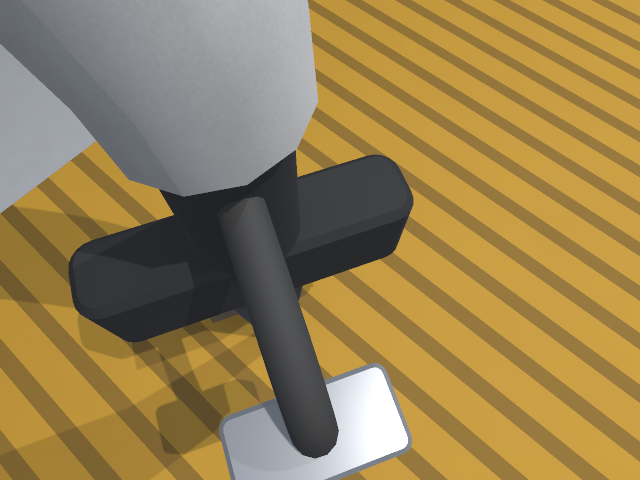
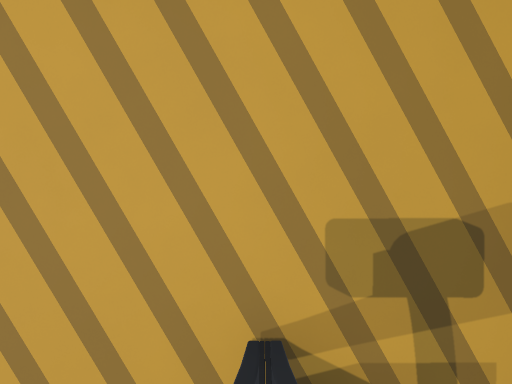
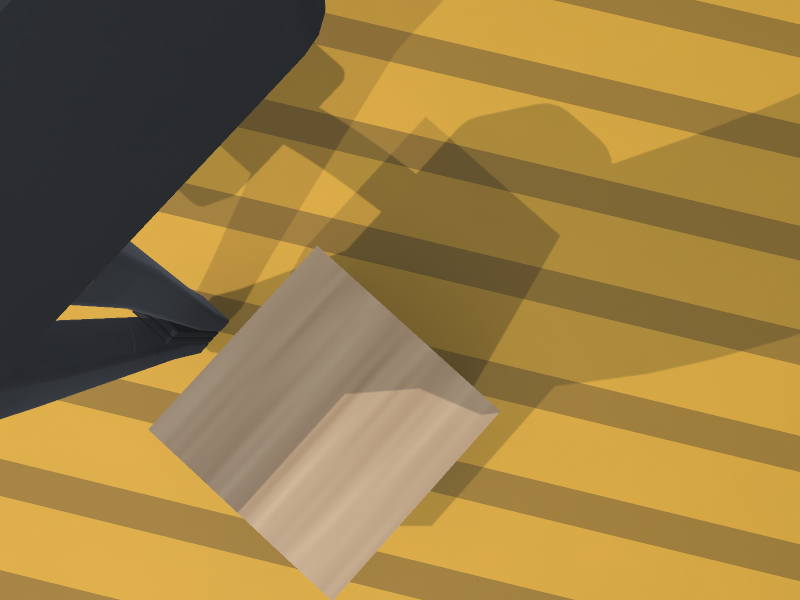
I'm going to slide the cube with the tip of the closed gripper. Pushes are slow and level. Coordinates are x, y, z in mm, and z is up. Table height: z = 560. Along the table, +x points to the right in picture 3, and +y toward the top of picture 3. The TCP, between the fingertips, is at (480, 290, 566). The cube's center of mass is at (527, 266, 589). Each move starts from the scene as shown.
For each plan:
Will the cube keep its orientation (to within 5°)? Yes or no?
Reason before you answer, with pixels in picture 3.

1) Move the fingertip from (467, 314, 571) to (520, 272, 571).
Center of mass: (336, 406)
Path: (154, 249) to (321, 380)
Looking along the push, its line passes 1 mm left of the center of mass.
That leaves almost no lever to turn it.
Answer: Yes

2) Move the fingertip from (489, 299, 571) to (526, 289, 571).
Center of mass: (336, 406)
Path: (224, 296) to (341, 326)
Looking along the push, its line passes 22 mm left of the center of mass.
Pushing on the left turns it clockwise.
Answer: No

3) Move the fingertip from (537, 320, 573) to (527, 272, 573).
Center of mass: (336, 406)
Path: (374, 228) to (343, 382)
Looking along the push, its line passes 1 mm right of the center of mass.
The fingertip meets that side 31° from head-on, so it slides along it, and the force ends up right of the center of mass.
That turns it counterclockwise.
Answer: No
